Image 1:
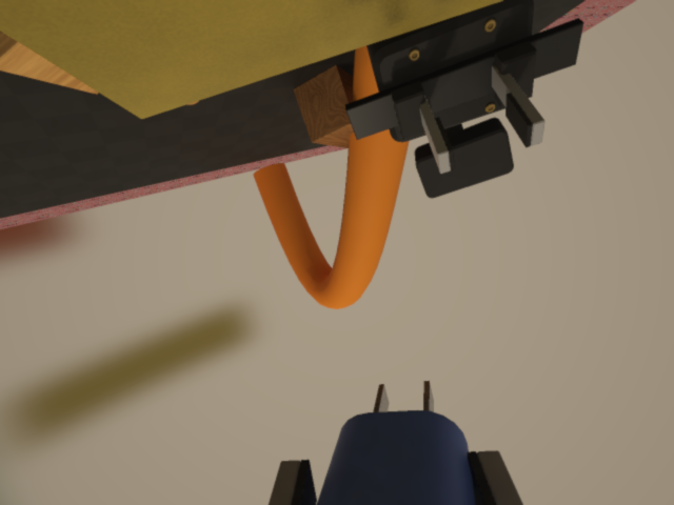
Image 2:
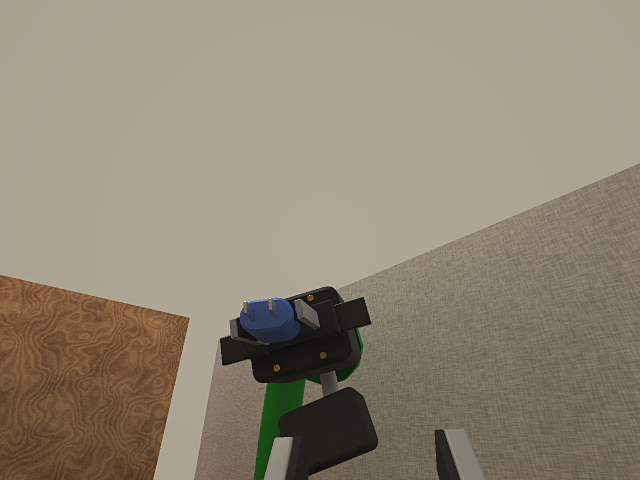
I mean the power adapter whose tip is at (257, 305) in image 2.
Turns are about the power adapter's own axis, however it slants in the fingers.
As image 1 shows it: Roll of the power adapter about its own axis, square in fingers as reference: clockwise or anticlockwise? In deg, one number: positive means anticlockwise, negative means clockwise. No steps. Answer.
+7
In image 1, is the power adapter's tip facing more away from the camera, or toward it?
Away
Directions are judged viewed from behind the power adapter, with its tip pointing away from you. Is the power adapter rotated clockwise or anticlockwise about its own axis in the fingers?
Anticlockwise
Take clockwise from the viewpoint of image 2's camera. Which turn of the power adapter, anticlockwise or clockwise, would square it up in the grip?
Anticlockwise
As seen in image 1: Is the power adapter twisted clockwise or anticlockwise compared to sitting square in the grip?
Anticlockwise
